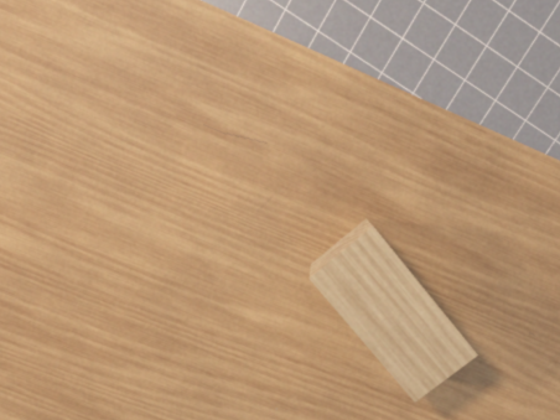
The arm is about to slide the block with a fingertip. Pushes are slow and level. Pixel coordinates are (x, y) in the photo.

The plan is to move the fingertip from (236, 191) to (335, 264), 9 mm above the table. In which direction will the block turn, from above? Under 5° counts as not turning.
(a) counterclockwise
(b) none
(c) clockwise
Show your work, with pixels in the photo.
In the photo, it goes mostly right.
The center of mass is at (389, 307). Projected to the push's height, it's at (387, 302).
The push's line passes through the center of mass.
Pushing right, through the center of mass, slides it with almost no turn.
Answer: b
